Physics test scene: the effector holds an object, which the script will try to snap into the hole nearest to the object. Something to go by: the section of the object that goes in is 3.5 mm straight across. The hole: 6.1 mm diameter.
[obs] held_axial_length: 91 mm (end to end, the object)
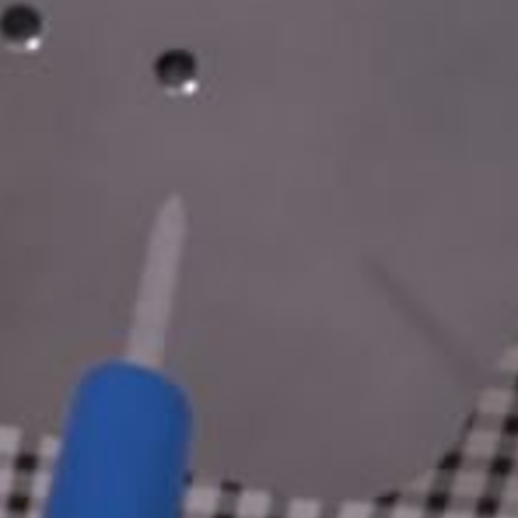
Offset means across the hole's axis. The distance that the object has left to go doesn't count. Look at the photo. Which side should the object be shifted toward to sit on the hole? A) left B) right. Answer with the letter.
B

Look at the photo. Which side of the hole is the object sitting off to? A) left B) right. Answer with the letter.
A

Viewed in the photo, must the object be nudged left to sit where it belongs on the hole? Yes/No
No

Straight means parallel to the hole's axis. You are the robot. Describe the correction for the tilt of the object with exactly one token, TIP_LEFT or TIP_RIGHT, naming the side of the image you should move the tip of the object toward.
TIP_LEFT
